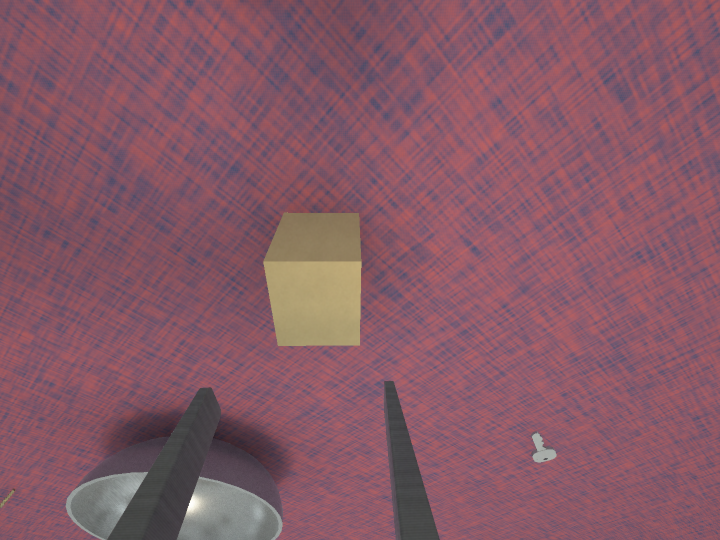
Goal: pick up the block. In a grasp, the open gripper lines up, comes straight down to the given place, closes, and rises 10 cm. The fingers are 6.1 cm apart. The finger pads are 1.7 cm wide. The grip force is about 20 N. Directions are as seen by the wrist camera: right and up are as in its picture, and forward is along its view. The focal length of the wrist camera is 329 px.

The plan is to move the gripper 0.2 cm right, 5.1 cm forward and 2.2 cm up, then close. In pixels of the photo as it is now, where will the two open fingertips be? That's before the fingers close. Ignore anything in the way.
(262, 318) and (379, 314)

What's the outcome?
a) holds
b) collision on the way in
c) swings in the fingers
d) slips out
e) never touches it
a

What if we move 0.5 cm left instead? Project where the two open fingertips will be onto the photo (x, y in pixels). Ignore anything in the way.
(201, 398) and (369, 392)

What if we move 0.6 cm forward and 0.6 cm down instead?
(223, 407) and (382, 401)
